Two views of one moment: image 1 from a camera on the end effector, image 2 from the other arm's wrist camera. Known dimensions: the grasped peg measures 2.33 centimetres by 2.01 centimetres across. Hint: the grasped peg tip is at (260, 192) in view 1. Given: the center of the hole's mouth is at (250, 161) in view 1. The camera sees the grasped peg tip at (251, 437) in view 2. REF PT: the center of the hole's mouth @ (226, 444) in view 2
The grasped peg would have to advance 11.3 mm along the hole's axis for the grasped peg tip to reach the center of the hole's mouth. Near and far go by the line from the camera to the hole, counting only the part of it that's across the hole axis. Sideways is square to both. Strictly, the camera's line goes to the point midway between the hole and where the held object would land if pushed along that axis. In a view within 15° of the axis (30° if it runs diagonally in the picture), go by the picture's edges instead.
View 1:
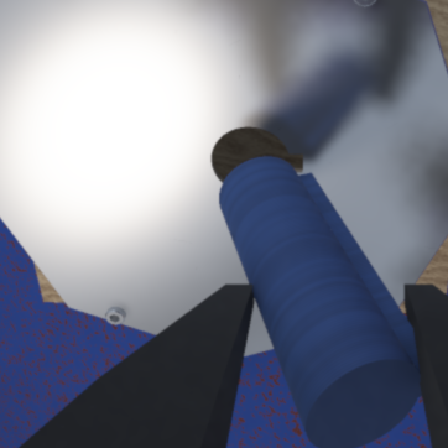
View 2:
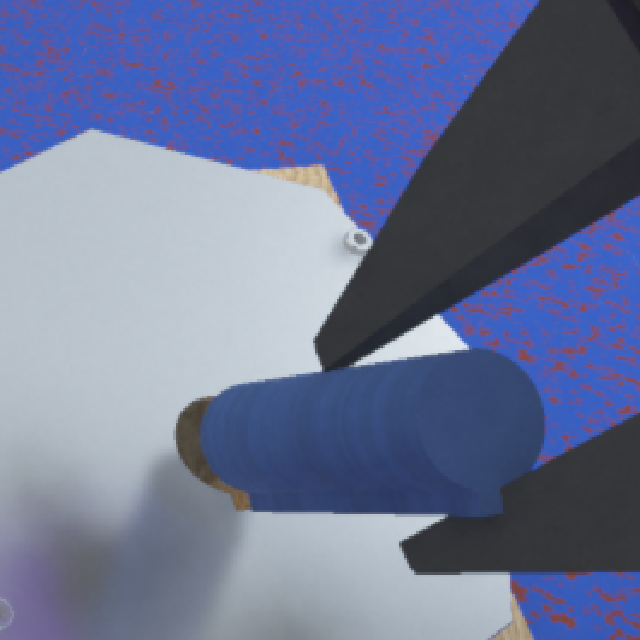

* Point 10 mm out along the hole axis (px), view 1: (245, 183)
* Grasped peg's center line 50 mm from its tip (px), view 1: (338, 351)
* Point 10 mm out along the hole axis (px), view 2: (249, 422)
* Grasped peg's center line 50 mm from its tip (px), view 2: (429, 423)
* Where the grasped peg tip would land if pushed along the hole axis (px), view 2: (224, 462)
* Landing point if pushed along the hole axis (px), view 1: (264, 167)

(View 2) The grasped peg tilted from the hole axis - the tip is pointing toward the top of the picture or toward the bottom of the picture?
Up

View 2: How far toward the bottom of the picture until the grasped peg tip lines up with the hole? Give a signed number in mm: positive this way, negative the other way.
-2.3

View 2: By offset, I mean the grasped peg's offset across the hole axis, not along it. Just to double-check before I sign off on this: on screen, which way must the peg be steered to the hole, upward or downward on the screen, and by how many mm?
Upward, 2.3 mm

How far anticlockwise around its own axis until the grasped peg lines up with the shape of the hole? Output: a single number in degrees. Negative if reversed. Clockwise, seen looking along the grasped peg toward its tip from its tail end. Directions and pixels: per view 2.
-2

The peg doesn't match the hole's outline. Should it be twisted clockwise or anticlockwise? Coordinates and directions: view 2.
clockwise

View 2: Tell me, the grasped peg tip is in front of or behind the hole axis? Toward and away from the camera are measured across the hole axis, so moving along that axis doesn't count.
In front

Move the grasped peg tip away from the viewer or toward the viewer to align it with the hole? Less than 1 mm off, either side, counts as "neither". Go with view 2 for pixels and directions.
Away
